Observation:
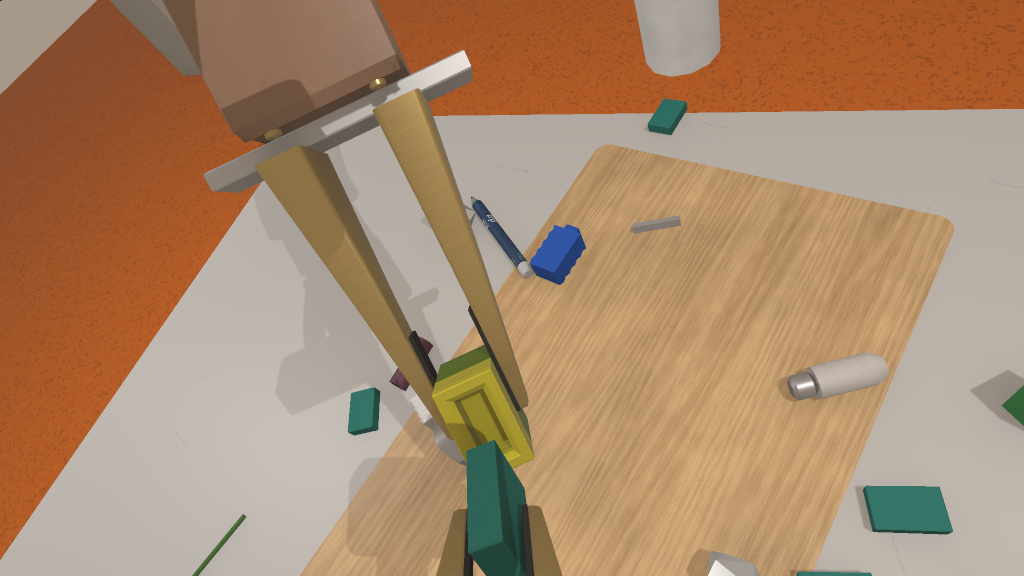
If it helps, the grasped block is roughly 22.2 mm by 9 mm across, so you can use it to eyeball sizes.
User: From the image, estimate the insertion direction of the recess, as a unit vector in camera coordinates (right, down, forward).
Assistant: [-0.05, -0.17, 0.98]
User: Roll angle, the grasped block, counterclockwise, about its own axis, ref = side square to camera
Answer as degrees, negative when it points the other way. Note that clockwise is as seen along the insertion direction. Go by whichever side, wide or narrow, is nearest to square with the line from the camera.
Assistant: 21.1
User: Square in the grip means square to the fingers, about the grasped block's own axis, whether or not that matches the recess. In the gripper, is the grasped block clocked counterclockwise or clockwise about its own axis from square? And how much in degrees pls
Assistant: Counterclockwise, 22.6 deg
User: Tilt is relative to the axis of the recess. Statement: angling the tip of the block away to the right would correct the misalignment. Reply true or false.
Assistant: true
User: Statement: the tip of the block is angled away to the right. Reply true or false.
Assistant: false
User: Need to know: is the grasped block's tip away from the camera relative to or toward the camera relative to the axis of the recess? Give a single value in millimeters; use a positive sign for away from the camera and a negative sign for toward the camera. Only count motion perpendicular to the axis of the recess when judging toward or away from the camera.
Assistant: 7.4
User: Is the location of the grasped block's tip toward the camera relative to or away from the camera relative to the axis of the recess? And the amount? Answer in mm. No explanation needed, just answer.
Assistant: Away, 7.4 mm
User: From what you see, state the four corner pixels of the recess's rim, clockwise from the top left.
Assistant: (453, 403), (482, 390), (513, 452), (485, 465)
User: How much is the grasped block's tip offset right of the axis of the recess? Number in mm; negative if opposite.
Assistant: 3.7
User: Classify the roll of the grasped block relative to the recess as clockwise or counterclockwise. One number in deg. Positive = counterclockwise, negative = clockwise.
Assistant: 0.1
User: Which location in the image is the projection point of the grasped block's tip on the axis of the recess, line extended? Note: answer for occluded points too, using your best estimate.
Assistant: (483, 446)
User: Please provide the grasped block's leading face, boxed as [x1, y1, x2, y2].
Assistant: [466, 438, 524, 497]
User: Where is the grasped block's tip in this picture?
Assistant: (496, 469)
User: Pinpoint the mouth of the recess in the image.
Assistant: (483, 428)
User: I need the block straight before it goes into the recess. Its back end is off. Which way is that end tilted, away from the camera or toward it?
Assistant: Away from the camera.
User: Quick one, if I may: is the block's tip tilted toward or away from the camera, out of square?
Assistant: Toward
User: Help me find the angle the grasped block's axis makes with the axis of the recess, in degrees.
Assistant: 17.8 deg
